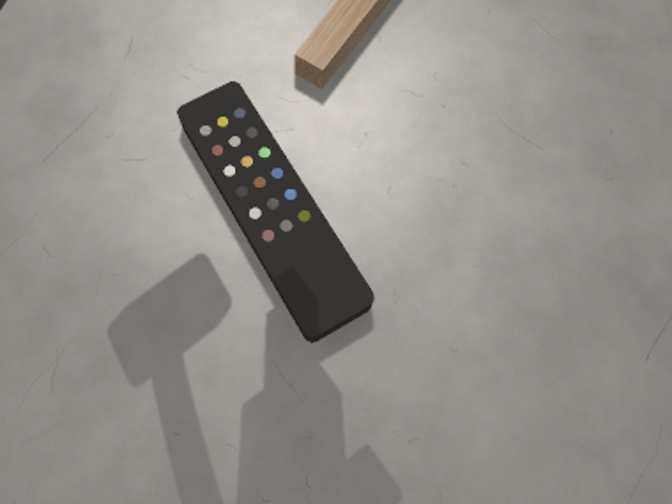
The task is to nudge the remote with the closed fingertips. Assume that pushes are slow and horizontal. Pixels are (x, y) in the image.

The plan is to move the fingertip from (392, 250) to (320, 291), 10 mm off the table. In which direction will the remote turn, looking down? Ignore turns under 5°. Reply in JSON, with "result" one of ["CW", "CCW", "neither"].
{"result": "CW"}
